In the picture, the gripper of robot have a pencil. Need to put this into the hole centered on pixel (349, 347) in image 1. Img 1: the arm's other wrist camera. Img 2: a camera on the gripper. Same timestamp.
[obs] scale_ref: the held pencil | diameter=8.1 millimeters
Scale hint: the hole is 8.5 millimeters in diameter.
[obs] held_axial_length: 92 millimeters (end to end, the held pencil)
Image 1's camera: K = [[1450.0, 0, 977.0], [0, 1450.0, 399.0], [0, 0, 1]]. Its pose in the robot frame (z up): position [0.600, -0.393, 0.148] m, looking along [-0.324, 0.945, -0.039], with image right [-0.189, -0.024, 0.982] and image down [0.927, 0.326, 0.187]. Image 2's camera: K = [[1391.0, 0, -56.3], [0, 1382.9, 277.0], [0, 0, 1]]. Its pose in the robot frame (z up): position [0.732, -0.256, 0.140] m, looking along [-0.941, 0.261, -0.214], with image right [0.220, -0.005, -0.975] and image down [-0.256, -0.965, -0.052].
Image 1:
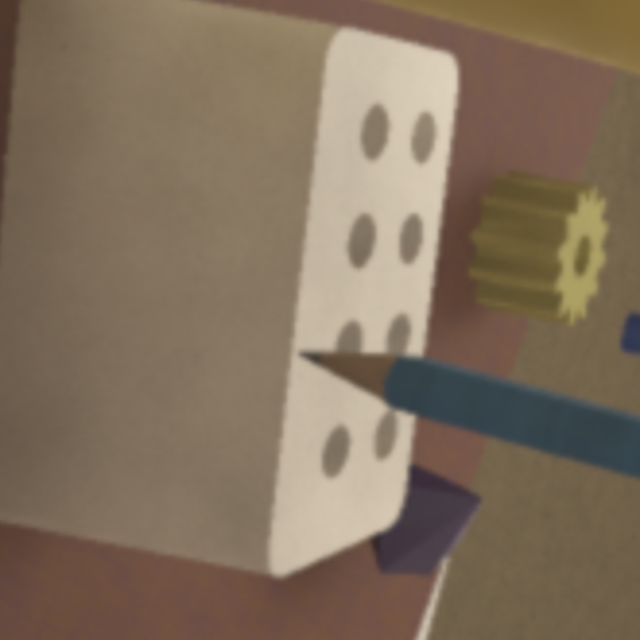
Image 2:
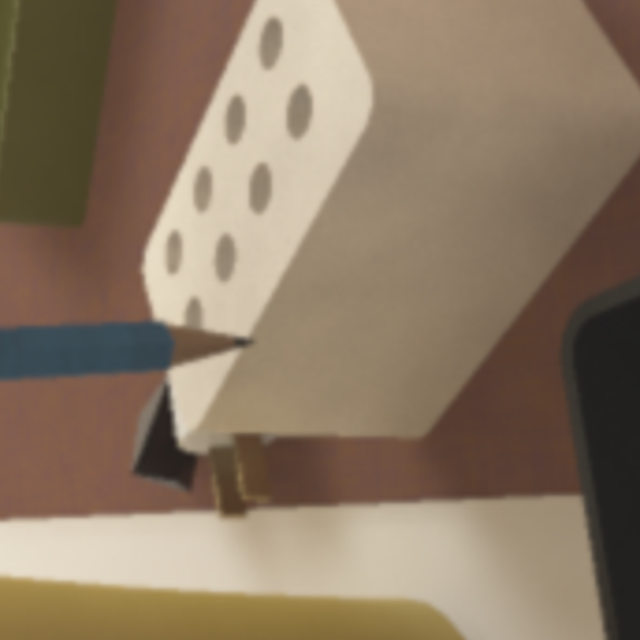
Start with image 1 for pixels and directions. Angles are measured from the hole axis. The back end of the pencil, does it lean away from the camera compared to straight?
No

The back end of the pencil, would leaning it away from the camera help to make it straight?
Yes

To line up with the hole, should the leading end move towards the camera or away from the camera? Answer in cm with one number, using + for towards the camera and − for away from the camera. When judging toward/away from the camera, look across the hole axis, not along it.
-2.92

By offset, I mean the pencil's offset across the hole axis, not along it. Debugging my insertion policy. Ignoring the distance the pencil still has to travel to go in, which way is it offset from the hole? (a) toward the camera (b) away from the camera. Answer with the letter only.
a

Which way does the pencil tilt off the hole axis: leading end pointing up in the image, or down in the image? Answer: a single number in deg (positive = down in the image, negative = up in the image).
-4
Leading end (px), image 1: (300, 353)
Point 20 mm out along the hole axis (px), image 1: (476, 371)
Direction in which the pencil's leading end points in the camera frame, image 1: [-0.95, -0.25, 0.18]
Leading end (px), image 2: (252, 341)
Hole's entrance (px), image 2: (260, 188)
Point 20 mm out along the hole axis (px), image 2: (141, 180)
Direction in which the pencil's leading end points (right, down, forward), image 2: [0.94, -0.03, 0.34]
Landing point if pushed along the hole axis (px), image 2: (301, 343)
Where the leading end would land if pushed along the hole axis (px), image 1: (243, 342)
